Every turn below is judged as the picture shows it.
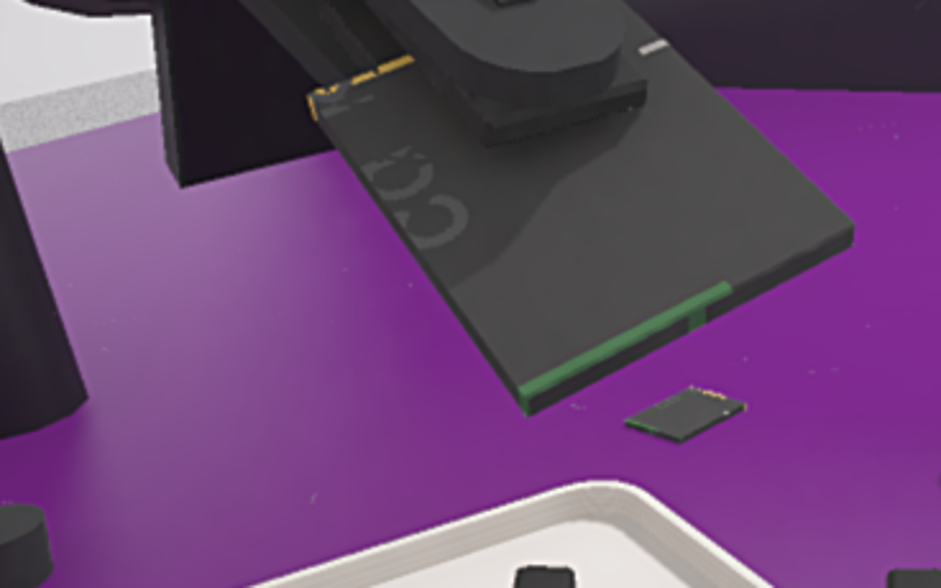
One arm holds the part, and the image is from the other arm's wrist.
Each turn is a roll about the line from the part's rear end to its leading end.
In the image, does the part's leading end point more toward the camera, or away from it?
Toward
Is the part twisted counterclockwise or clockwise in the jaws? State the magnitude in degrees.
Counterclockwise, 11°
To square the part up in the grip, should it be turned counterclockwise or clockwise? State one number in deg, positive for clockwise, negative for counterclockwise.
+11
